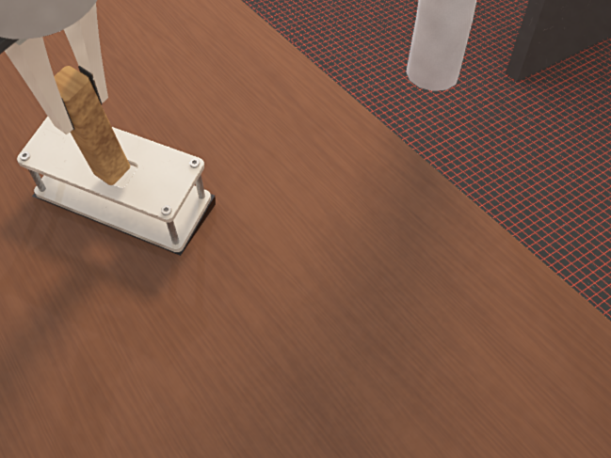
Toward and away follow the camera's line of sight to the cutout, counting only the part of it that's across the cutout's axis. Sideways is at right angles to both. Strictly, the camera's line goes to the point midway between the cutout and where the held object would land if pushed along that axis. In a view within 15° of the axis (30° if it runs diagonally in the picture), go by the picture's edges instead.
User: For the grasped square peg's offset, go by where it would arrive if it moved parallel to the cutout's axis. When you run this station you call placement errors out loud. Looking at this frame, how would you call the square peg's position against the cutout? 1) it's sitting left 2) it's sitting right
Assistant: 1
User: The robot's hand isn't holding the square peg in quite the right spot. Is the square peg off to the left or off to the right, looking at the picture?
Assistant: It's off to the left.
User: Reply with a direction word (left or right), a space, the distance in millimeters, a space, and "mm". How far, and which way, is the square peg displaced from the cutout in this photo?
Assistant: left 3.6 mm
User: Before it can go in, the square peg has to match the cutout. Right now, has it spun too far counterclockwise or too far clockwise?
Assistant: clockwise
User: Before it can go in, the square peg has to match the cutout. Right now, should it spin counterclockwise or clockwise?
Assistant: counterclockwise
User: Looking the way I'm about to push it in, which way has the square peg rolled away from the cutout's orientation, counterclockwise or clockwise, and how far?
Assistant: Clockwise, 14°.
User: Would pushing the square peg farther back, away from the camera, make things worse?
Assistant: No
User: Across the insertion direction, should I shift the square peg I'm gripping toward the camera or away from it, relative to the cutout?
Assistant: I should shift it away from the camera.
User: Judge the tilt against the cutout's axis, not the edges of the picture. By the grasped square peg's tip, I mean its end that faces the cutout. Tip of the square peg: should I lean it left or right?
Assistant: Left.
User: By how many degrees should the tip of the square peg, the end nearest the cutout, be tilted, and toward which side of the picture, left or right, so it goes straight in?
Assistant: 4° to the left
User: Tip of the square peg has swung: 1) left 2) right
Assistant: 2
